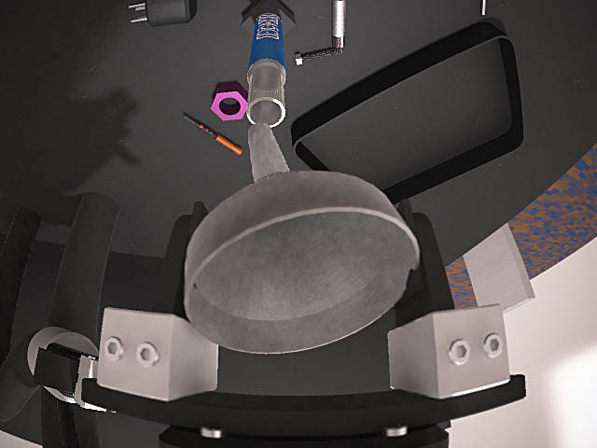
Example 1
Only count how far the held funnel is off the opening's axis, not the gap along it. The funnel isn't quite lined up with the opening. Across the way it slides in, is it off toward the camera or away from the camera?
away
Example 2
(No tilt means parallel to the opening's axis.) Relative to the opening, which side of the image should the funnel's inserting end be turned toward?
Right
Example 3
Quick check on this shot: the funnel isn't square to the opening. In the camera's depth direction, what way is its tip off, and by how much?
Away from the camera, 15°
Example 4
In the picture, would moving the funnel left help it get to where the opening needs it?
No
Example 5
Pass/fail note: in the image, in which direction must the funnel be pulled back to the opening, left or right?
Right
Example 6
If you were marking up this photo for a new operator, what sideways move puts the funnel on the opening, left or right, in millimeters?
Right, 2.4 mm
